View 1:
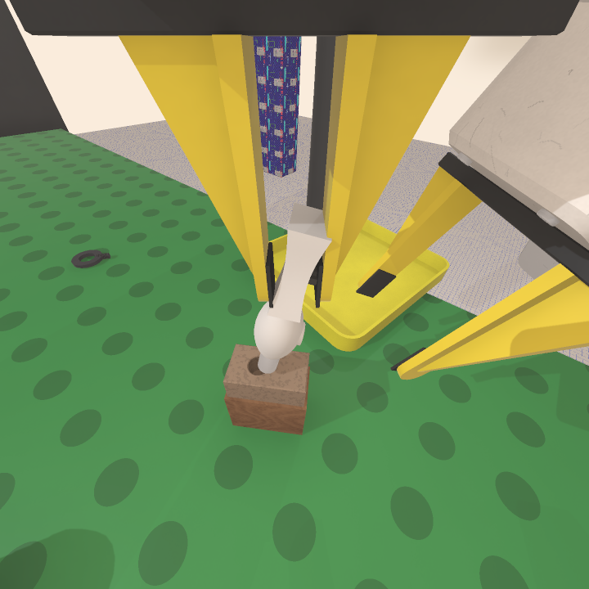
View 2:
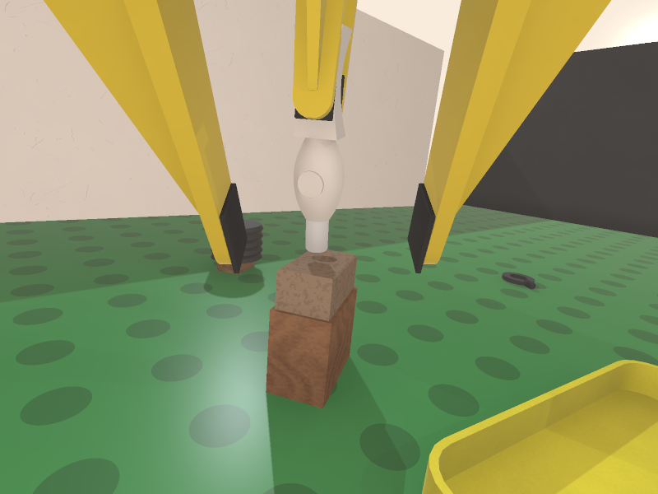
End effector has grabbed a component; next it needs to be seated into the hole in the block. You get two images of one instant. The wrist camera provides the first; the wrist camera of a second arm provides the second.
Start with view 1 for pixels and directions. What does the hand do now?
Swing the component's back end 10.7 degrees to the left and 2.2 degrees further from the camera, pivoting on its lower end. Shift the component 4 mm to the left and 4 mm further from the camera. Then slide it straight in.
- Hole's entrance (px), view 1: (258, 365)
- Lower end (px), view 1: (267, 365)
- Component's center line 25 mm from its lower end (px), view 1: (276, 333)
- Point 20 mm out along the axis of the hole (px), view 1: (256, 341)
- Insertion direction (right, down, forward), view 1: [-0.04, 0.72, 0.70]
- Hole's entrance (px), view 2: (324, 258)
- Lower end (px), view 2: (316, 248)
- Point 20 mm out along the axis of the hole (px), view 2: (328, 211)
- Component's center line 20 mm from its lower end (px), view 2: (318, 201)
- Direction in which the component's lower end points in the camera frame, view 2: [-0.04, 0.90, 0.44]
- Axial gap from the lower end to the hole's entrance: 5 mm
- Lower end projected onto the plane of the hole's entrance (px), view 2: (315, 260)
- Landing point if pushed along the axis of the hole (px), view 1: (267, 370)
